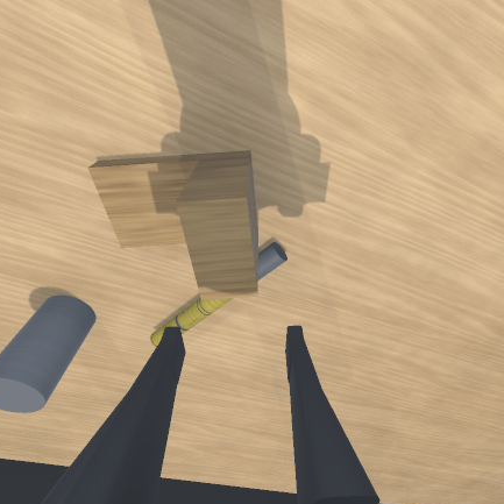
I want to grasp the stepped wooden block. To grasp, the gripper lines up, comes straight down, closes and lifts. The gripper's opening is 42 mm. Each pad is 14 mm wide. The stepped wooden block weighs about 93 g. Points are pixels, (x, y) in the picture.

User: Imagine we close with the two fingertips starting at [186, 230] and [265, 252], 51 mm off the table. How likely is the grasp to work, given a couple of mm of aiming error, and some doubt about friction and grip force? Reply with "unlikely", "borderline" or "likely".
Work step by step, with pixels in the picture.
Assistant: Way in: clear.
The fingers overlap it by 19 mm from their tips.
Width at the pads: 37 mm
Once gripped, the pads press on it about 10° from head-on.
Weight: about 93 g
Center of mass: [206, 214], 14 mm horizontally from the middle of where it's gripped
The pads can hold that.
Answer: likely
